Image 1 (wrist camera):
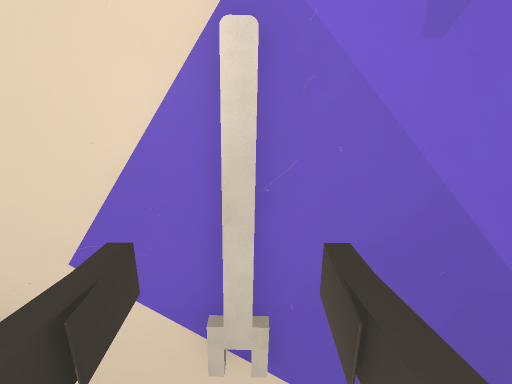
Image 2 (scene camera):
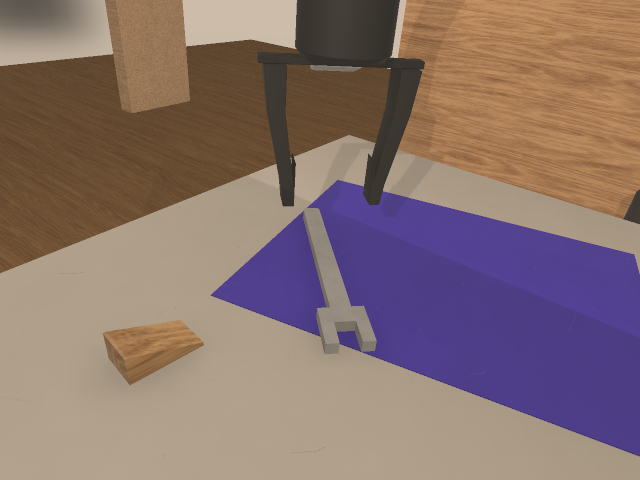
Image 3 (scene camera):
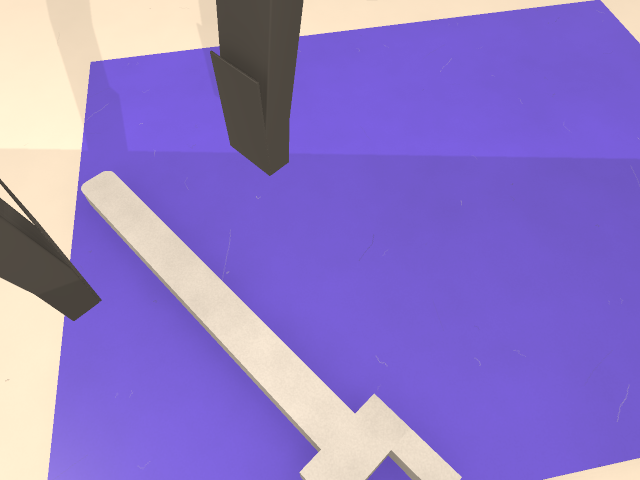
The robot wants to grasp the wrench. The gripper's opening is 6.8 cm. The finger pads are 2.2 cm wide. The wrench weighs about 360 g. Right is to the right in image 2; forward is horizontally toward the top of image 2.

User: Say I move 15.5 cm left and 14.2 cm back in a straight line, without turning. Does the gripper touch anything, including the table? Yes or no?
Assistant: No
